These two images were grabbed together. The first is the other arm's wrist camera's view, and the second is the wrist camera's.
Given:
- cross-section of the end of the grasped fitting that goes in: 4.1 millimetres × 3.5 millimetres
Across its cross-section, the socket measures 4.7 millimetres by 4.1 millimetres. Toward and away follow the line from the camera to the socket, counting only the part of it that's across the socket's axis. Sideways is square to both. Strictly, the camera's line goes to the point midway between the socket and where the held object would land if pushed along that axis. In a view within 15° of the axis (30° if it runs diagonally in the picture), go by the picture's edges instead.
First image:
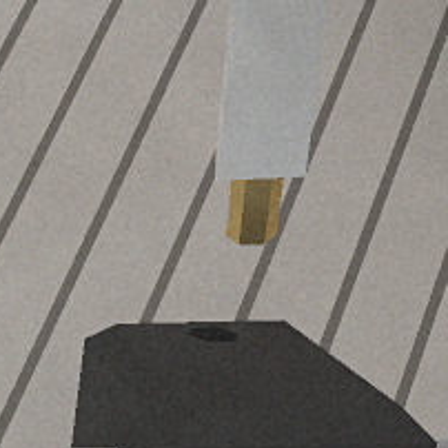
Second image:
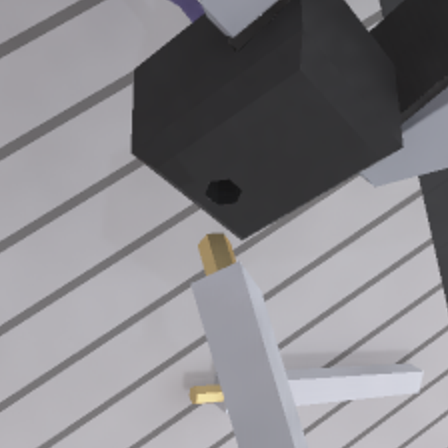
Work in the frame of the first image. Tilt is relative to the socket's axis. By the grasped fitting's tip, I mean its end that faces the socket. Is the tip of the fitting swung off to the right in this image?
Yes.

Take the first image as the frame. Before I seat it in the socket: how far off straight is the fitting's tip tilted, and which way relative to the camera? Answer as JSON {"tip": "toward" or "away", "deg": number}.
{"tip": "away", "deg": 13}

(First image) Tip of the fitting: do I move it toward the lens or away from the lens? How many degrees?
Toward the lens, 13°

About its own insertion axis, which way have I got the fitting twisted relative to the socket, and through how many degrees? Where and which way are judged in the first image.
Clockwise, through 18 degrees.

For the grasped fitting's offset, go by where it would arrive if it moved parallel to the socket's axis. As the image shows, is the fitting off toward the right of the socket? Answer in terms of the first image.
Yes

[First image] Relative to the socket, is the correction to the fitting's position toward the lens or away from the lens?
Toward the lens
